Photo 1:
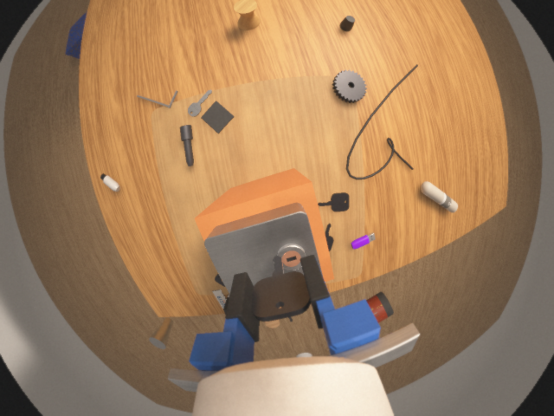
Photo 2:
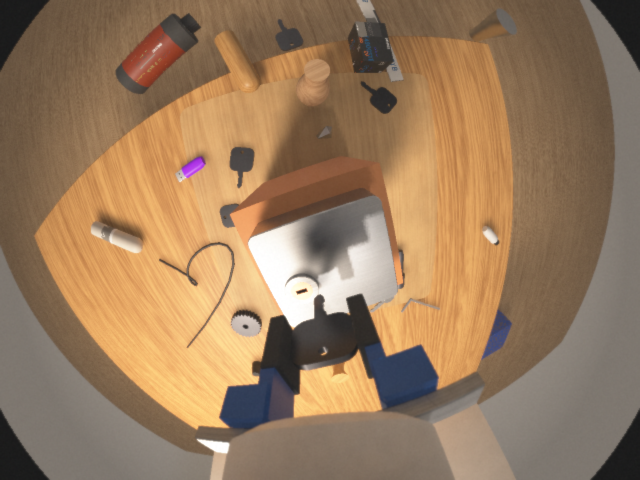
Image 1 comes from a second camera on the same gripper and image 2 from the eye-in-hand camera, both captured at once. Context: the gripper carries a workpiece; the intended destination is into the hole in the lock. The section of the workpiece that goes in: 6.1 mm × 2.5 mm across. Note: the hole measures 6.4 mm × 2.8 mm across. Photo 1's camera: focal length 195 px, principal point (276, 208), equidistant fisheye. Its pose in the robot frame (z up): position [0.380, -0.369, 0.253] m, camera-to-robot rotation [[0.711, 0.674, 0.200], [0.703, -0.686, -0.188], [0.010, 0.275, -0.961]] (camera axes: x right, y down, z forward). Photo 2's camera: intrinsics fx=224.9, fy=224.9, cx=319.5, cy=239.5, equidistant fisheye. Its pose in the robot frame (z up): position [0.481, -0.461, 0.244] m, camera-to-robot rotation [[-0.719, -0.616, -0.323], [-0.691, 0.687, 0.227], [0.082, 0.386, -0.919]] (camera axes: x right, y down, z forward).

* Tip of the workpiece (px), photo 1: (276, 257)
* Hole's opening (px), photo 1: (291, 258)
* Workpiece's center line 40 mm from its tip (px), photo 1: (280, 304)
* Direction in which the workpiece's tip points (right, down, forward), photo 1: [-0.05, -0.33, 0.94]
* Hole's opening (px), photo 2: (301, 291)
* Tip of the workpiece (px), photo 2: (319, 296)
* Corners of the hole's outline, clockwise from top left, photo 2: (295, 291), (306, 287), (308, 291), (297, 294)
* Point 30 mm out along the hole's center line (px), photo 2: (302, 331)
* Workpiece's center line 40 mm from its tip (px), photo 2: (324, 350)
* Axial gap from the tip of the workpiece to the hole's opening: 2.1 mm
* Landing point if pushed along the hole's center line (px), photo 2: (319, 294)
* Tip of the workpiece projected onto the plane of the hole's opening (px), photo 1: (276, 255)
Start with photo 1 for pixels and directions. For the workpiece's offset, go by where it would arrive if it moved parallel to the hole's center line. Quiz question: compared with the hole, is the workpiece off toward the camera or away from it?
Toward it
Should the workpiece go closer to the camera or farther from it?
Farther
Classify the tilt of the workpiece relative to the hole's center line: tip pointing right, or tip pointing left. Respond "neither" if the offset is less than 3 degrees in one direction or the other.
neither
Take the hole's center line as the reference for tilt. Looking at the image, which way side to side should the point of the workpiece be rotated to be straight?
Right
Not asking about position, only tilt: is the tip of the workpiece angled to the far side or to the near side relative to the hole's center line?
Near side
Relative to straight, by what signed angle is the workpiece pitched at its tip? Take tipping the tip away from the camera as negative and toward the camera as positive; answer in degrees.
+3.6°
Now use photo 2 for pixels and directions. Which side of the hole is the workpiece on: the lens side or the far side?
the far side
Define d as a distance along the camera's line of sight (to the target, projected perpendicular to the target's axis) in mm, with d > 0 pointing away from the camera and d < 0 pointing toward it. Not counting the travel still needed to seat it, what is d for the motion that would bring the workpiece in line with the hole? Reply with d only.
-2.6
